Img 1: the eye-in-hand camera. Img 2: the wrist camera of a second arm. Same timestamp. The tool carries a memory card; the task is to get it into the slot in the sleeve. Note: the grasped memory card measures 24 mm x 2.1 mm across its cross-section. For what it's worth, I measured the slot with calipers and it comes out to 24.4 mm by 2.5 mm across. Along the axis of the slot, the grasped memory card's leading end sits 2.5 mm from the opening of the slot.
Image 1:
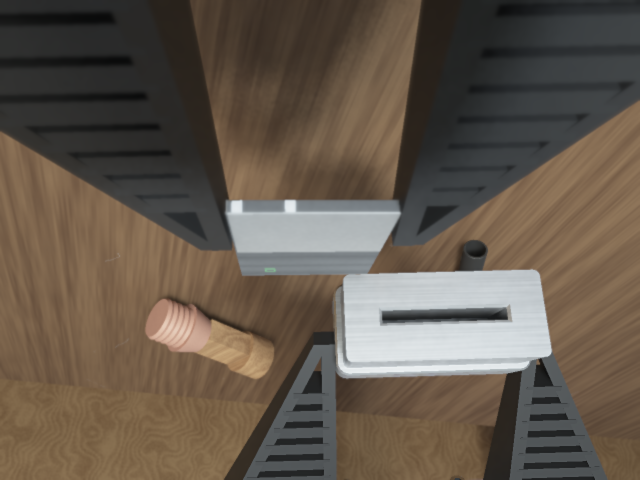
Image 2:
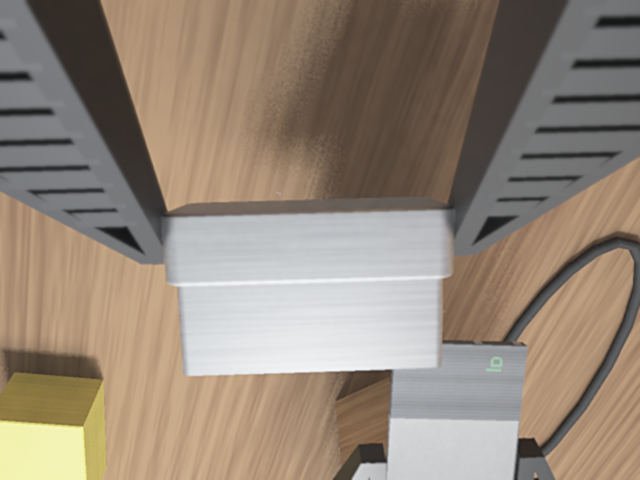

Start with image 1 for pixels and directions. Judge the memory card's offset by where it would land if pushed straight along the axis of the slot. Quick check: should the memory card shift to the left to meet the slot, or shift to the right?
It should shift to the right.
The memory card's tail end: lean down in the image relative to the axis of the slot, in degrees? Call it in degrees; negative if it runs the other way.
-1
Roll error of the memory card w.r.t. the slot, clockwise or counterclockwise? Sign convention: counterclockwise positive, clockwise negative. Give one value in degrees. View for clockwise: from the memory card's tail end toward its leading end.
0
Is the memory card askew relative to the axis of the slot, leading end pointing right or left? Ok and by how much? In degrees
3 deg left
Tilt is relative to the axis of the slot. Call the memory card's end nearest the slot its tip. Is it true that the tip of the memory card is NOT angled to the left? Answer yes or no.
no
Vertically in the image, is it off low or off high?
High
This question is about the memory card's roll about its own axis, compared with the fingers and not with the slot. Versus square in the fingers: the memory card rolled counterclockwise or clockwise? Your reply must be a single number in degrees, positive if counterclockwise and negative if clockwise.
0
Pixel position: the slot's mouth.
[445, 314]
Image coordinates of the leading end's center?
[305, 269]
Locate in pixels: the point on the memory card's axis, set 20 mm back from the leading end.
[310, 235]
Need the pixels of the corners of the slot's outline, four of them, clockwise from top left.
[381, 310], [507, 306], [509, 319], [382, 322]
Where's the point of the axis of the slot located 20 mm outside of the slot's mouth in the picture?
[474, 292]
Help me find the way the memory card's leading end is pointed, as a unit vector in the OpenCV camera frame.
[-0.07, 0.32, 0.94]
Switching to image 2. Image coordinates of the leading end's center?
[460, 341]
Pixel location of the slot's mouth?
[312, 351]
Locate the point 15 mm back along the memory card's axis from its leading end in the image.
[453, 418]
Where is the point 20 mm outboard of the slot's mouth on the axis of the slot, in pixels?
[315, 464]
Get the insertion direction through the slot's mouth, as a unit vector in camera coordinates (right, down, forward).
[-0.02, -0.99, -0.15]
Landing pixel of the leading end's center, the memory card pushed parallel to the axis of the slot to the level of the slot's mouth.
[460, 328]
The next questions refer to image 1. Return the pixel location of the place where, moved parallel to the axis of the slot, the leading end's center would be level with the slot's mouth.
[305, 273]
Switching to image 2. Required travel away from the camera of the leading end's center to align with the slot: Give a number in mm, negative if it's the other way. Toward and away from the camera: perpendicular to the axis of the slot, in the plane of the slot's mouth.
-13
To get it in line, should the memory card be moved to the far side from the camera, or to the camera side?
To the camera side, 13 mm.
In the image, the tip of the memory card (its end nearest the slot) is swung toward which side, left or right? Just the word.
right
